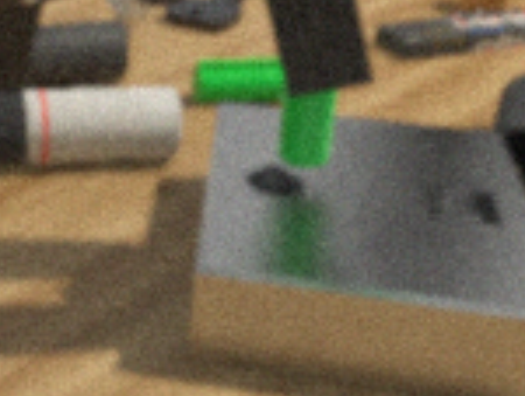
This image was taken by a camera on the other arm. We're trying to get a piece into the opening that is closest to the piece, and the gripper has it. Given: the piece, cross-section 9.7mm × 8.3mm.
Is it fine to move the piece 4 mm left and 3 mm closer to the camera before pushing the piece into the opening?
No. Tilt the piece's tail end 10° farther from the camera, pivoting on its tip. Turn it 21° counterclockwise, as seen from its tail end. Then make that move, and slide it straight in.

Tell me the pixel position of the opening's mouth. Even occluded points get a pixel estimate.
(275, 182)

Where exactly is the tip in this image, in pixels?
(302, 153)

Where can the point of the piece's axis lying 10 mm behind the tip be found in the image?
(308, 102)

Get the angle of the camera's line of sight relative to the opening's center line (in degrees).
62°

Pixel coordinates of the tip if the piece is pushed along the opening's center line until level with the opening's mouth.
(299, 176)

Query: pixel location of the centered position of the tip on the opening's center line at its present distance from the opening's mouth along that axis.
(277, 158)
